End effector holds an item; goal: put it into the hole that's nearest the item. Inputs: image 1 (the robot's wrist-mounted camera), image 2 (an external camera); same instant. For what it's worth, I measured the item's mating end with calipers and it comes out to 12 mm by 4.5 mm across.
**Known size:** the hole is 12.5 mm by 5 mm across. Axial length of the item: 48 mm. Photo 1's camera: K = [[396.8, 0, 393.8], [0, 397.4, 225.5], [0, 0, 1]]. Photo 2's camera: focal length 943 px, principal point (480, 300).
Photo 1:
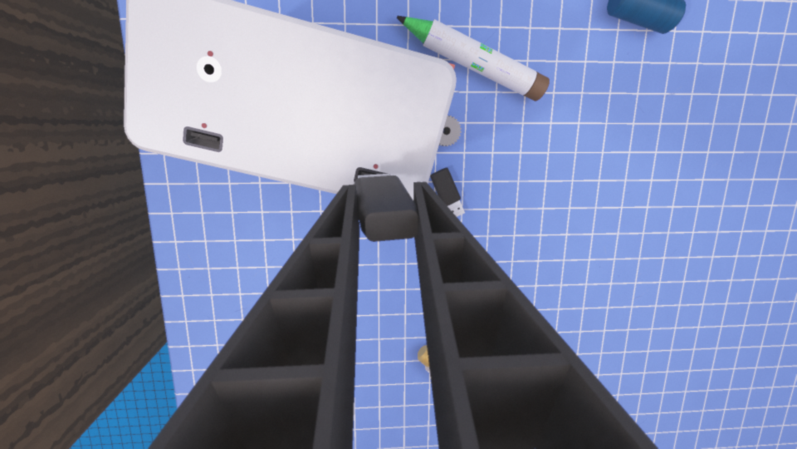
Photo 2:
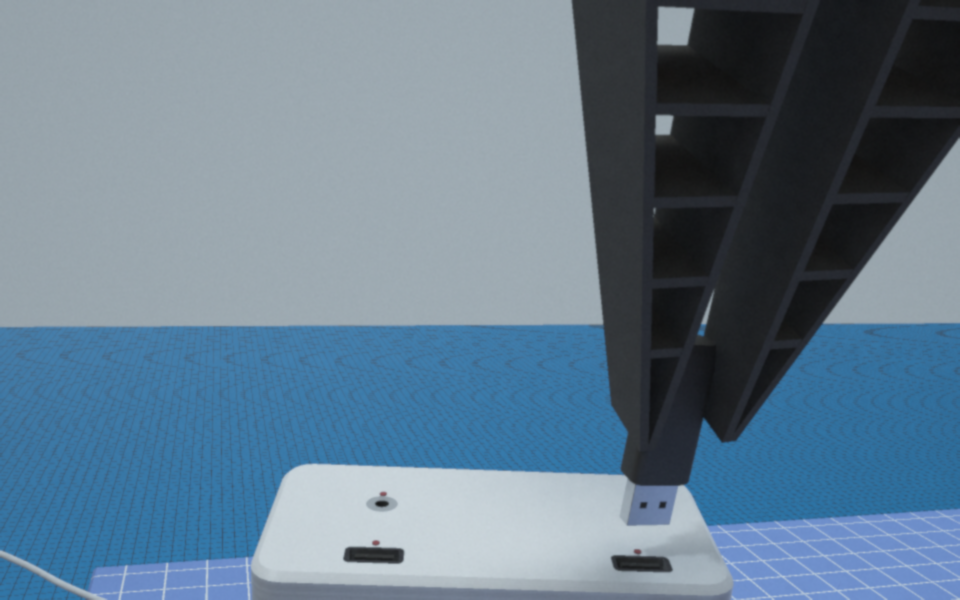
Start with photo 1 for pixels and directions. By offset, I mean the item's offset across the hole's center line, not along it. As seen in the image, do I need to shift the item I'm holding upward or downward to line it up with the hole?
downward

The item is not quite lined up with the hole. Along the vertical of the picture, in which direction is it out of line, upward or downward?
Upward

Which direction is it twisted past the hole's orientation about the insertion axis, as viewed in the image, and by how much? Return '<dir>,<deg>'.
counterclockwise,16.0

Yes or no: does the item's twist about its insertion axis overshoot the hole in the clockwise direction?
No

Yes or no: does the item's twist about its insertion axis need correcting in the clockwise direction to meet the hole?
Yes

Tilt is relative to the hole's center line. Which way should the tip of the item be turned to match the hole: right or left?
Right

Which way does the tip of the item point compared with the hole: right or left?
Left
